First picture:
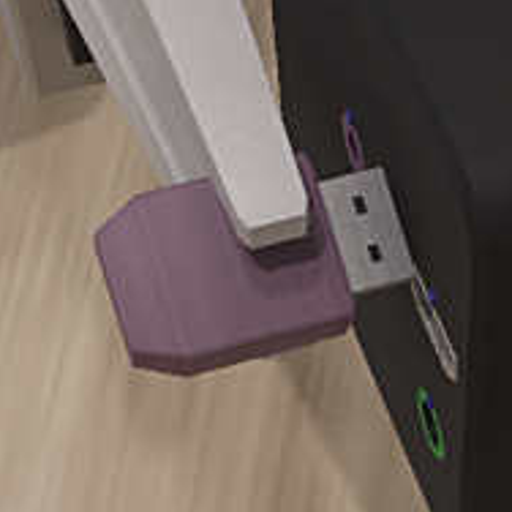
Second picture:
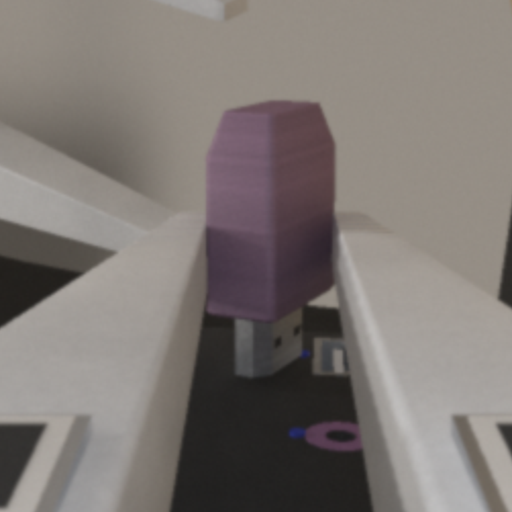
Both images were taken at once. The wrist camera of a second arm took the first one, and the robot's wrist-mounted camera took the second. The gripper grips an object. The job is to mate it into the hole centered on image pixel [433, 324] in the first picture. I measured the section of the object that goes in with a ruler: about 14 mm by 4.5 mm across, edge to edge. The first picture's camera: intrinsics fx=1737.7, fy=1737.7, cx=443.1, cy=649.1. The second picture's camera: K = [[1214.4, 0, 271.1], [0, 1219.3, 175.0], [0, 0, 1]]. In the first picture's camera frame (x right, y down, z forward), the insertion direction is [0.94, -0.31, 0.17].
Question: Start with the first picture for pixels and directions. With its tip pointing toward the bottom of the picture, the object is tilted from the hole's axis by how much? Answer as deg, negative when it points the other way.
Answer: 1
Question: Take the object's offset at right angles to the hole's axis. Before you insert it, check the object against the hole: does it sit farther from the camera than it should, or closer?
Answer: Closer
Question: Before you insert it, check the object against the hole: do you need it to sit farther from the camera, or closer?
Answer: Farther
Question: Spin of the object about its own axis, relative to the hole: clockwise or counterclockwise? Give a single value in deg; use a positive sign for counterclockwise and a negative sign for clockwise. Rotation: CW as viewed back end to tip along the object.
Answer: -24
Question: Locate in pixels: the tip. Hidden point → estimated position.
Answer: (397, 226)
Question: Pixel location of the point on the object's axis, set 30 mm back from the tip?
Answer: (163, 287)
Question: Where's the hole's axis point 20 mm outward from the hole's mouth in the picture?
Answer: (283, 368)
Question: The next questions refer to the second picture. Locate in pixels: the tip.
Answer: (273, 363)
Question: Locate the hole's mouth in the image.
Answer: (338, 356)
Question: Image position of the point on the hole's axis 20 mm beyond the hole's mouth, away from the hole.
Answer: (343, 223)
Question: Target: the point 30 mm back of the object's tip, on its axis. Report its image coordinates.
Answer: (273, 152)
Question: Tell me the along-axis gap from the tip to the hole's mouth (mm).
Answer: 1.5 mm
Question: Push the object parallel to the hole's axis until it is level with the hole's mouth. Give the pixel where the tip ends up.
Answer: (272, 373)
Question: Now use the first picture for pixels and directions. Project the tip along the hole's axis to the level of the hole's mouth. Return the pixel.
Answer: (409, 222)
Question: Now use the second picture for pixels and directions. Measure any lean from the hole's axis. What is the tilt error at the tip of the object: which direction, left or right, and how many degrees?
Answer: Right, 2°
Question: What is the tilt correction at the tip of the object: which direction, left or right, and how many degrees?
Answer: Left, 2°
